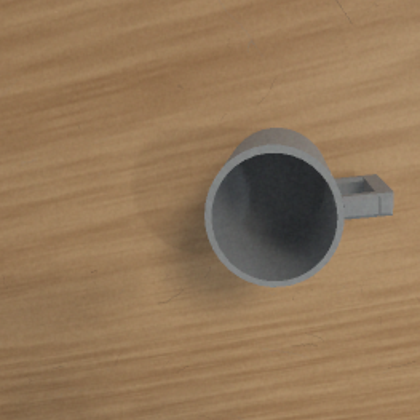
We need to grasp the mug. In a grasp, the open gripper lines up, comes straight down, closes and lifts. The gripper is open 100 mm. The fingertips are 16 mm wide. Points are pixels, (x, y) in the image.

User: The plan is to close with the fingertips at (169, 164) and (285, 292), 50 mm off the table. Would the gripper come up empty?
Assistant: Yes
